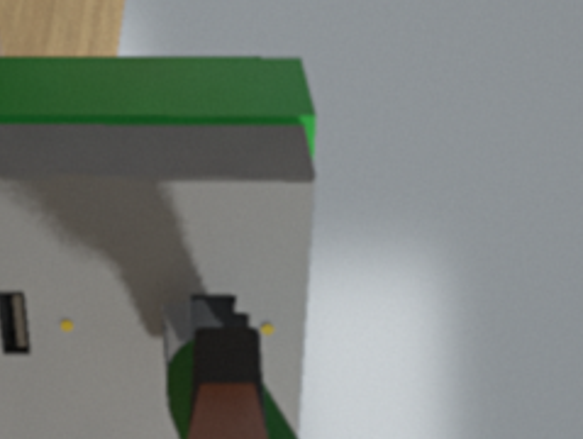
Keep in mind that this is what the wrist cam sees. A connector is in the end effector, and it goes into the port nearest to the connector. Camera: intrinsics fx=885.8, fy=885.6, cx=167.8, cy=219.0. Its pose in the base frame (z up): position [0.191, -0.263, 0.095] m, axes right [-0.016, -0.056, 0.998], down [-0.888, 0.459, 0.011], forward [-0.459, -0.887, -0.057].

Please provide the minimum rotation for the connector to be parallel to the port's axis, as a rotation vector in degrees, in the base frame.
[-15, 0, 9]
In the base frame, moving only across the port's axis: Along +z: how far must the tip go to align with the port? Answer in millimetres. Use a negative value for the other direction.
4
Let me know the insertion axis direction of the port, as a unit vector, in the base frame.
[0.00, -1.00, 0.00]
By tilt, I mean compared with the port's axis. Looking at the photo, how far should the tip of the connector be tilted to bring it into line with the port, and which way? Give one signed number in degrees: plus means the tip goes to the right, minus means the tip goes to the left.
14°
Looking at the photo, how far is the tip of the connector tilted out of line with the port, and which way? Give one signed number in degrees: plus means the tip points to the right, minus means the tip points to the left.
-14°
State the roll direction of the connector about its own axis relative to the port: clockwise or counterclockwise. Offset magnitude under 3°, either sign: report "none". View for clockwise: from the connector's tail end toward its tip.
none
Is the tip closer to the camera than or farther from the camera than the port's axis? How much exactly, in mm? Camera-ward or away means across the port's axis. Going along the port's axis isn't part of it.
0 mm
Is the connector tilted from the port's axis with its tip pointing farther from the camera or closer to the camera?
farther
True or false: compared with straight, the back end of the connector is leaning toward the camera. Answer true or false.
true
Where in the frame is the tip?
(183, 335)
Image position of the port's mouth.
(212, 327)
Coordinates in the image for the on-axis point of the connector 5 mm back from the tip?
(191, 350)
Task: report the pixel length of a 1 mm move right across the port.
6.4
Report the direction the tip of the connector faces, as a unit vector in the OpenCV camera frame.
[-0.20, -0.31, 0.93]
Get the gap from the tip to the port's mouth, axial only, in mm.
3 mm
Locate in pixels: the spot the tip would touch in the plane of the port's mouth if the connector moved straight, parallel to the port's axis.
(184, 325)
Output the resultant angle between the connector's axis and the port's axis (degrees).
17°
